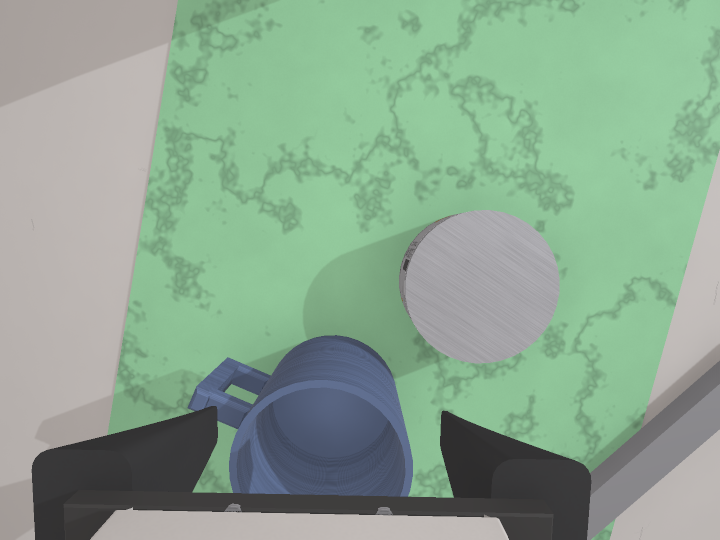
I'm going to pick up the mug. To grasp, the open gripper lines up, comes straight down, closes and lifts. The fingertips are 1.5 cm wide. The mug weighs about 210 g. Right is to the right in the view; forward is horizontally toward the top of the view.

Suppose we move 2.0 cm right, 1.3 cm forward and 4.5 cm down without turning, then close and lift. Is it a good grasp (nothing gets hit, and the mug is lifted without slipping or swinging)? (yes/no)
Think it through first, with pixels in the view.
Open fingertips: (289, 356) and (463, 360)
Their height above the table: 5.9 cm
Way in: a finger hits the mug at (280, 388).
Answer: no
